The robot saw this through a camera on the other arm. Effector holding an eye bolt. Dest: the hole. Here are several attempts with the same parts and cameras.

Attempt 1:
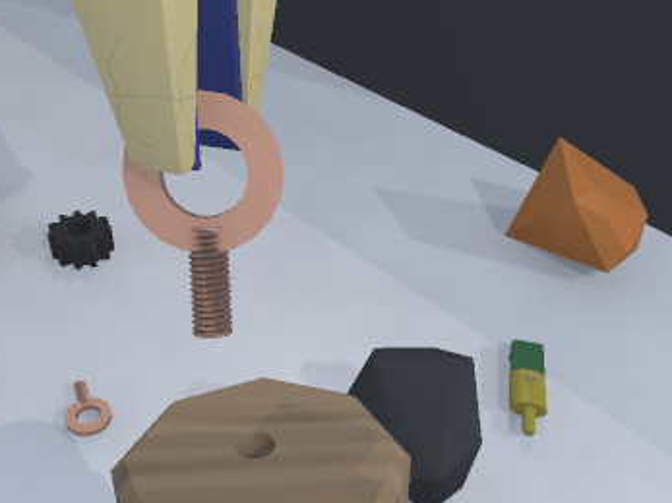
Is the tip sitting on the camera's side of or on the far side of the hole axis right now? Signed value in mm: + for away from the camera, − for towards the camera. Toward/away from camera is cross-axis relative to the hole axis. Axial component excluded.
3
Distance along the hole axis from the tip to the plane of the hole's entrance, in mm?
16 mm

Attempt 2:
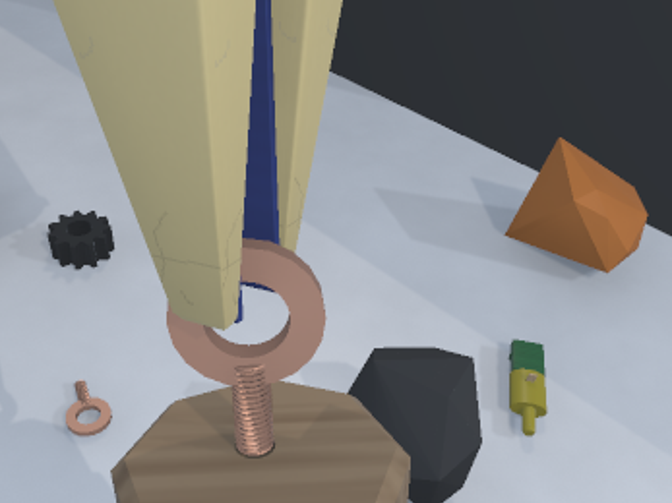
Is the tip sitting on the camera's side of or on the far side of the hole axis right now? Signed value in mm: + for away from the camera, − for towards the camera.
0
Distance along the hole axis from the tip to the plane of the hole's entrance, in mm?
0 mm
